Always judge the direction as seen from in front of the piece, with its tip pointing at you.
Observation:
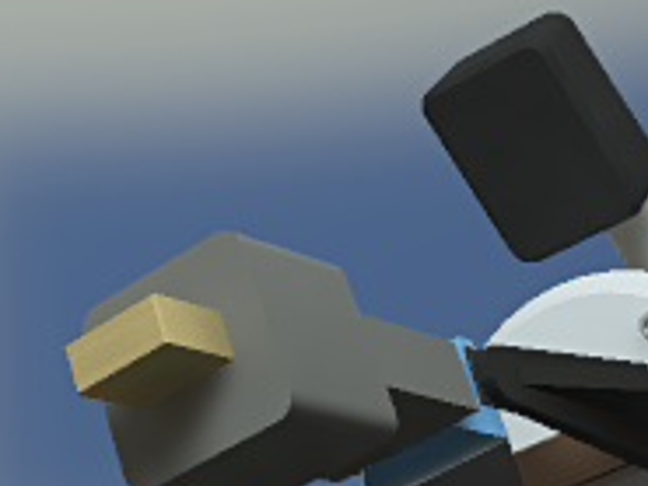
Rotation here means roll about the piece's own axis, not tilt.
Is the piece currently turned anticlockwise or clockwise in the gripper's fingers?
anticlockwise
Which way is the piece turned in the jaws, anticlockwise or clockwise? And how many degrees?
anticlockwise, 3°
